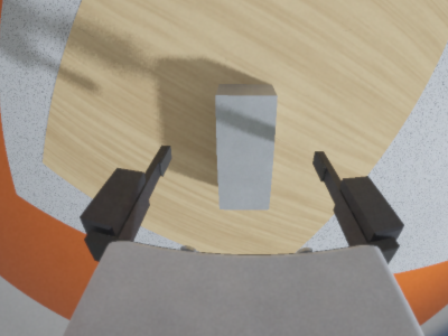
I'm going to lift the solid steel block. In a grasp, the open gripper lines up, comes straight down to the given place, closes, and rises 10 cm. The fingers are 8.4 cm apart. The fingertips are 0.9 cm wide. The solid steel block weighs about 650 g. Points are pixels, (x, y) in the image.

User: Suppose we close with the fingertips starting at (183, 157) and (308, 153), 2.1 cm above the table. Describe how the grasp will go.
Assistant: It's held firmly, and lifts cleanly.
